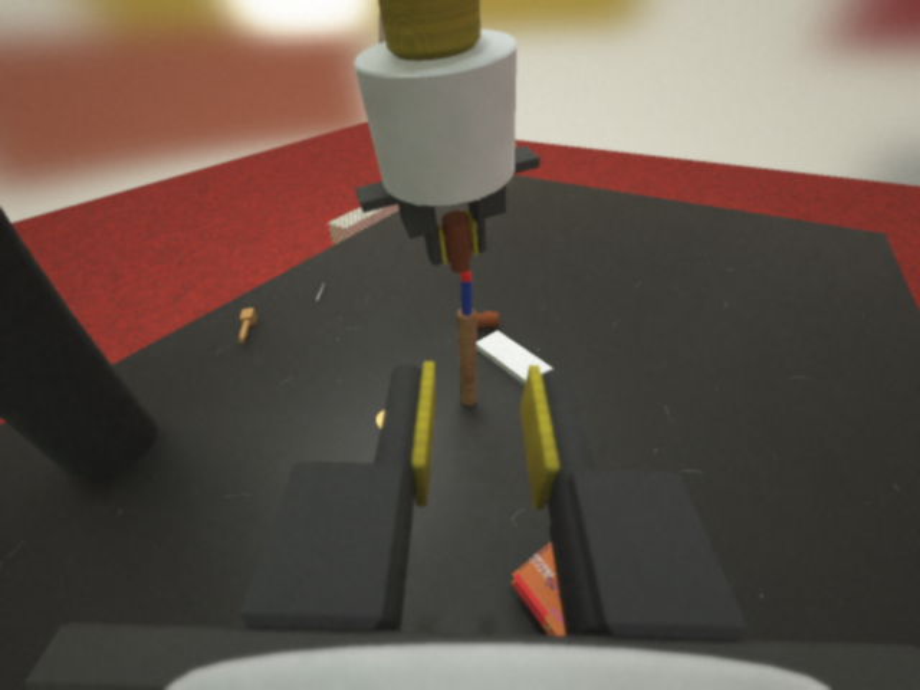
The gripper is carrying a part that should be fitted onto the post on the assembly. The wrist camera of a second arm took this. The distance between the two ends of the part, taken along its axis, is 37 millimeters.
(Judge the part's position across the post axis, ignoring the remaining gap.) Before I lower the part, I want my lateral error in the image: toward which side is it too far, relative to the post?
The left.
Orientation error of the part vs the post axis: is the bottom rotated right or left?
Right
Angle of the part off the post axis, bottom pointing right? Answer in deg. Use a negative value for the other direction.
4
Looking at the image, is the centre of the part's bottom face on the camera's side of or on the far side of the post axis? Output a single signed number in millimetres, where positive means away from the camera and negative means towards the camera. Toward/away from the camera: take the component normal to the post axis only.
-1.0
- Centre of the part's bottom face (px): (460, 267)
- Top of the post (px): (466, 273)
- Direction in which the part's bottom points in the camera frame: [0.09, 0.65, 0.75]
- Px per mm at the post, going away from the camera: 0.7
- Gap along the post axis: 5.5 mm
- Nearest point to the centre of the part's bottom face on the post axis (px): (465, 266)
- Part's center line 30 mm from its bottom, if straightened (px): (459, 225)
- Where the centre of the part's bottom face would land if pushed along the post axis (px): (460, 274)
